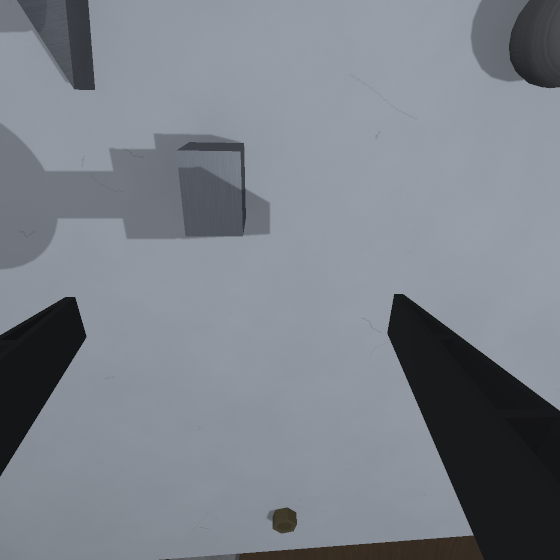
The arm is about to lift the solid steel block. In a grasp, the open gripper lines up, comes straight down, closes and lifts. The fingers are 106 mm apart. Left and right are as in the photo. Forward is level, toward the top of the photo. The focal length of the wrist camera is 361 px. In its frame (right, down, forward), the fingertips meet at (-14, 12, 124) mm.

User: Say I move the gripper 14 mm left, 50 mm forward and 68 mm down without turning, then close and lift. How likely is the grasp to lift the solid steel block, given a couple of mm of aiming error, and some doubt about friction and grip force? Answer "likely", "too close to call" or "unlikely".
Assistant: likely

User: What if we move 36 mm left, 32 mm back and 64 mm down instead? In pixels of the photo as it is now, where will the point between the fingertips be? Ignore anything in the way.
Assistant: (182, 302)

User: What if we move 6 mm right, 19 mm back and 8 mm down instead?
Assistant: (258, 345)

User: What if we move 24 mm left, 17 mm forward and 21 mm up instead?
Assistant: (140, 307)
